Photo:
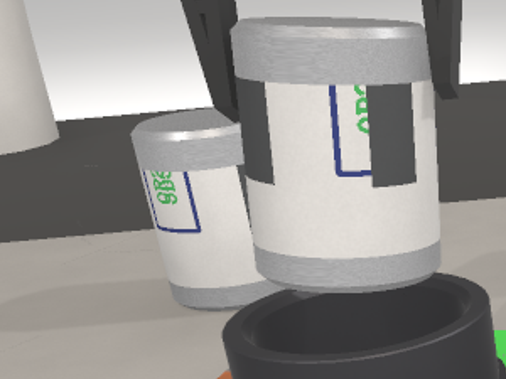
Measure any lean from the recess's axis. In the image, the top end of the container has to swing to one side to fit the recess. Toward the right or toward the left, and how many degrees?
Toward the left, 6°

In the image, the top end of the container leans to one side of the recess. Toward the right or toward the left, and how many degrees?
Toward the right, 6°

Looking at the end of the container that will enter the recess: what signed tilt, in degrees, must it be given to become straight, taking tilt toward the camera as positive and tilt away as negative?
-2°

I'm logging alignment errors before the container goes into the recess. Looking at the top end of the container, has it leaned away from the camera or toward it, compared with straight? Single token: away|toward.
away

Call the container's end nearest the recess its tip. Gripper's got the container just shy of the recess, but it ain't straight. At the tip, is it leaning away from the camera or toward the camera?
Toward
